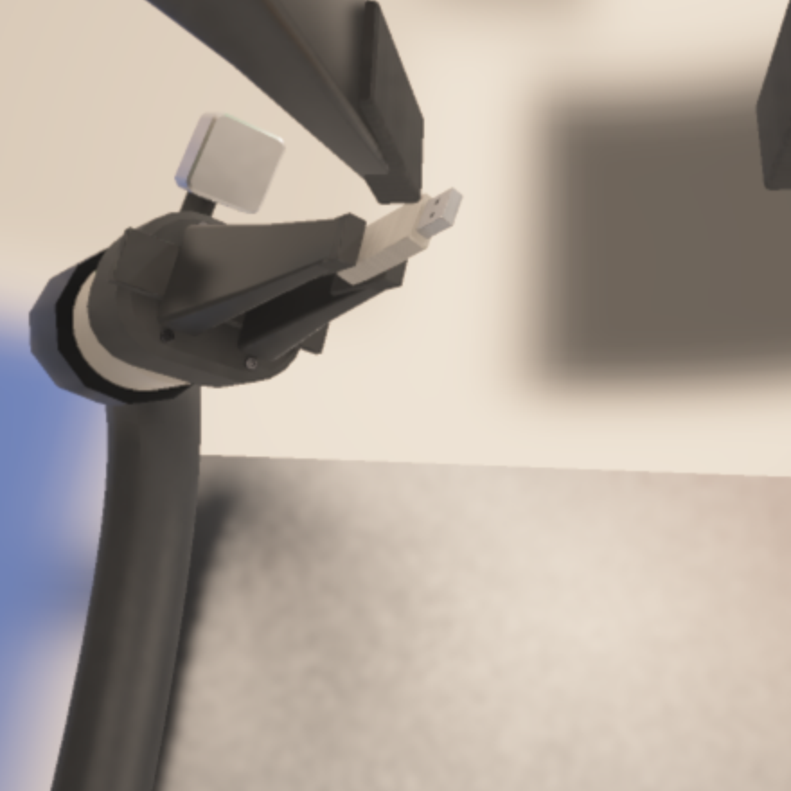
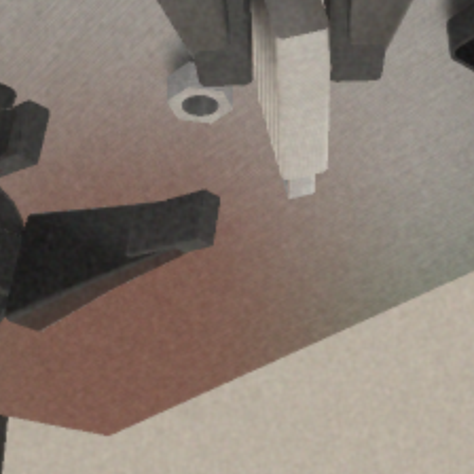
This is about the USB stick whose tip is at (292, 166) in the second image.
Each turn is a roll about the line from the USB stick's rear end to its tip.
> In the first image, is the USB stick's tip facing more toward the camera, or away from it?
toward

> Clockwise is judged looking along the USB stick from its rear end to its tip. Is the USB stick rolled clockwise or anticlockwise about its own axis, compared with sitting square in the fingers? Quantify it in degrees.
anticlockwise, 13°

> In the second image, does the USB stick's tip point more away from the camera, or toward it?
away
